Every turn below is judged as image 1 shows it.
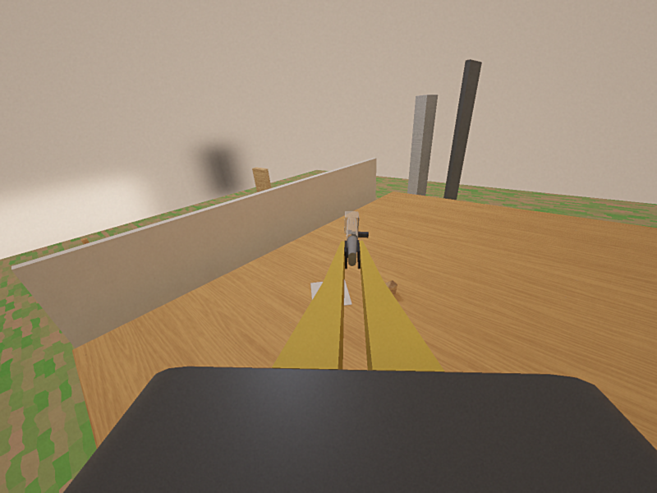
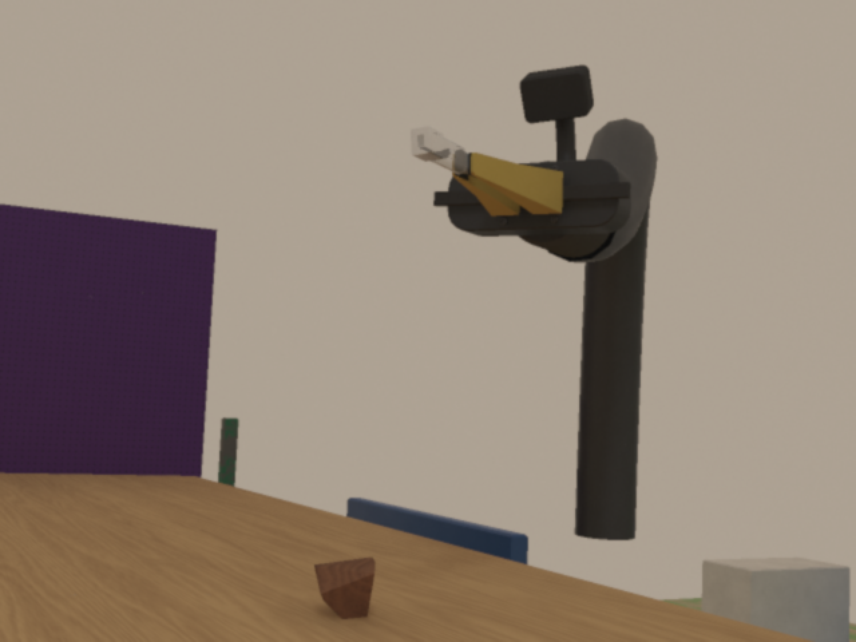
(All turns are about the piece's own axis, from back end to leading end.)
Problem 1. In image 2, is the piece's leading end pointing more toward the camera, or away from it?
toward

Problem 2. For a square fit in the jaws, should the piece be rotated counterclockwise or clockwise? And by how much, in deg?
counterclockwise, 5 deg

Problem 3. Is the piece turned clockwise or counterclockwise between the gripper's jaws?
clockwise
